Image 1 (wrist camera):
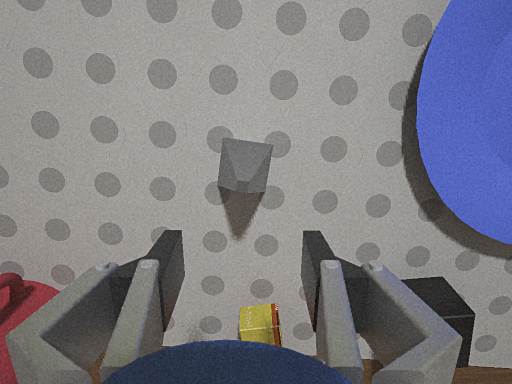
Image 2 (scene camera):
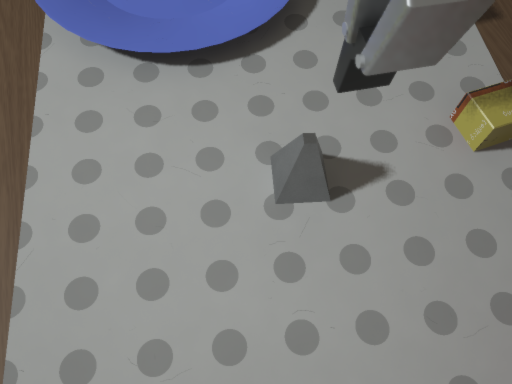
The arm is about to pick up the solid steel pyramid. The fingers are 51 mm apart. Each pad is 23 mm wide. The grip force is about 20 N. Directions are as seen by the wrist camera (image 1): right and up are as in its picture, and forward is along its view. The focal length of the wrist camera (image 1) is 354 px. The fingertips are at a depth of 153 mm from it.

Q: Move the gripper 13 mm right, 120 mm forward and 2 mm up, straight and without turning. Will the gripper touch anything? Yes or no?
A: No
